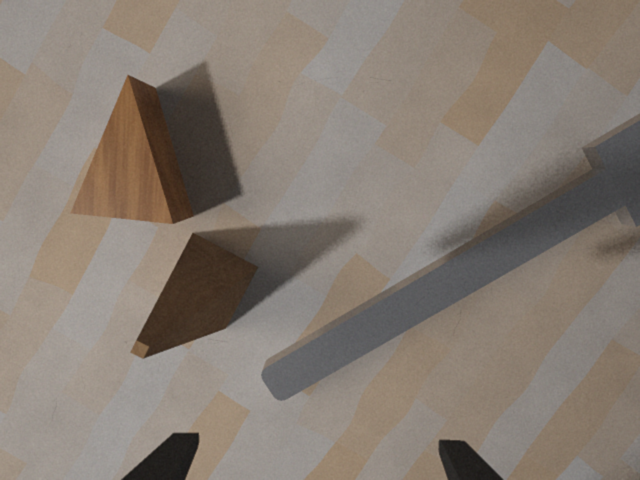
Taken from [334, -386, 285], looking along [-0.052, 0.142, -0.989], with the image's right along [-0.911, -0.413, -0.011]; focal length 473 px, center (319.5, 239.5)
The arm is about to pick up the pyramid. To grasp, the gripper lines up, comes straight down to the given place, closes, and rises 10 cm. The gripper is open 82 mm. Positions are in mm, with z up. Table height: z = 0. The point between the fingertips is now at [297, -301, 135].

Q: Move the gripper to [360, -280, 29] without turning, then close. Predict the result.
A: It slips out as the fingers close.

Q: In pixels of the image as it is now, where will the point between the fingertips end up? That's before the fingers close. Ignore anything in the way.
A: [204, 321]

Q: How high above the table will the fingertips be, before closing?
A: 29 mm

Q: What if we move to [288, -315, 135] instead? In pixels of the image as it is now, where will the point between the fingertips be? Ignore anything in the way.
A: [360, 416]
